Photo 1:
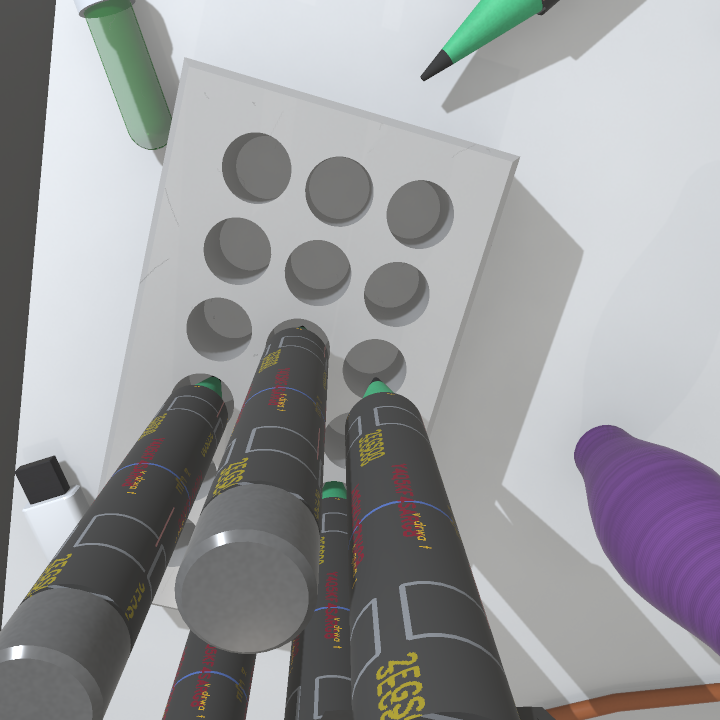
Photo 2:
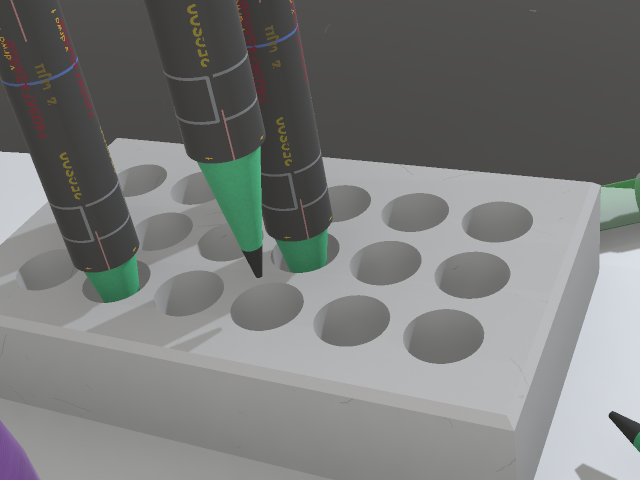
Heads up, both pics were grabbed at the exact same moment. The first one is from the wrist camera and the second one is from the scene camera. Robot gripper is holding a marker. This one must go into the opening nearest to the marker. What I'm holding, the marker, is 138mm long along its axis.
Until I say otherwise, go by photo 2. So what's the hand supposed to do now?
It's lined up and straight, so guide it straight in.
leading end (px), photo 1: [375, 380]
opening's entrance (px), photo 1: [374, 370]
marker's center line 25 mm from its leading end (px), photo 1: [381, 413]
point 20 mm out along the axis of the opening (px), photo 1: [378, 393]
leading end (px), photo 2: [259, 275]
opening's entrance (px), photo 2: [266, 305]
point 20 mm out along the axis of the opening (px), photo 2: [249, 235]
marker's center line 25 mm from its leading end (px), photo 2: [235, 182]
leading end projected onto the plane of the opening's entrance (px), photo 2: [266, 305]
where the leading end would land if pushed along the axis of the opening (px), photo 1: [374, 370]
